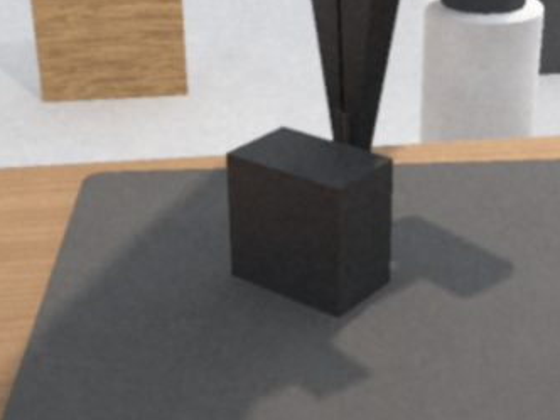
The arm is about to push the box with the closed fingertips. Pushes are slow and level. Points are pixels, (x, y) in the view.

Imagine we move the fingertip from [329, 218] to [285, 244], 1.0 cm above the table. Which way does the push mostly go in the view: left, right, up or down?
left

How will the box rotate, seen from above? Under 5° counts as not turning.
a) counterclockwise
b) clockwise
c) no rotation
a
